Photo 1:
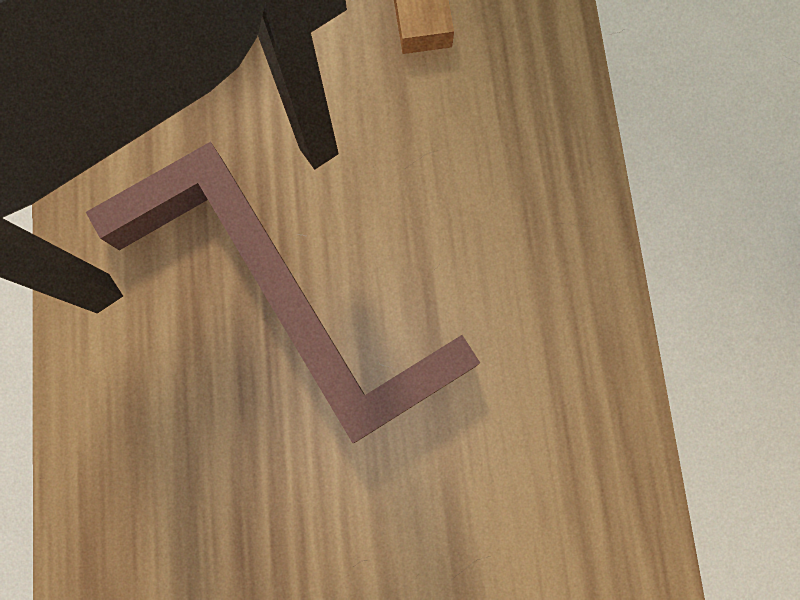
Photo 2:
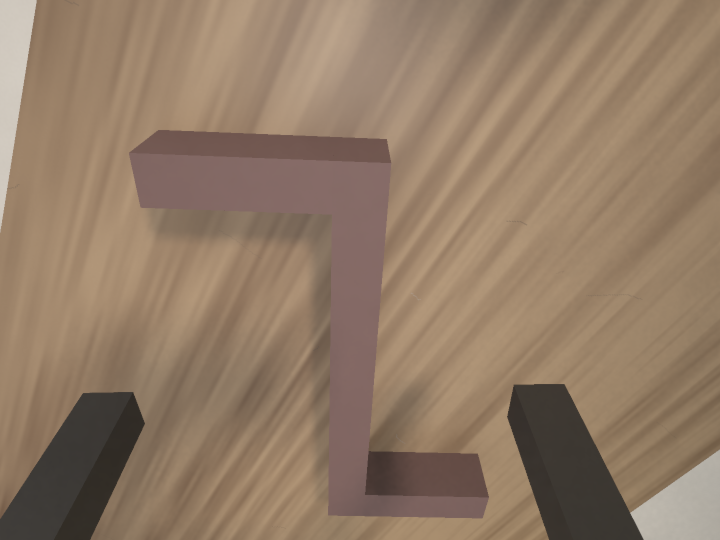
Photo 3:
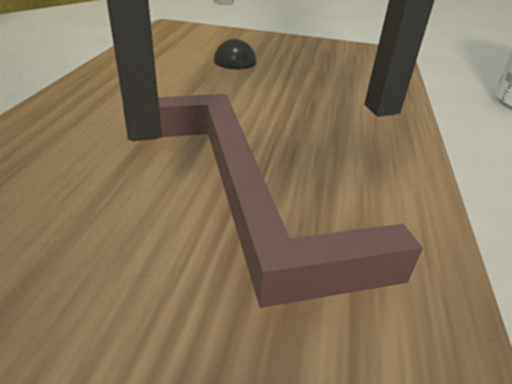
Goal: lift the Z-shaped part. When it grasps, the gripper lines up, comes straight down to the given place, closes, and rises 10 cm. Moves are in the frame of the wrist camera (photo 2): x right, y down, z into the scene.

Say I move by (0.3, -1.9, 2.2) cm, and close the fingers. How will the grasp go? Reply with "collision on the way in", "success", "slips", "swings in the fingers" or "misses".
misses

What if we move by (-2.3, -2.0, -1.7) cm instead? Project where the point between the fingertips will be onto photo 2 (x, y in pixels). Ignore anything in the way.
(211, 327)

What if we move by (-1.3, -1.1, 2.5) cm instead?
(287, 340)
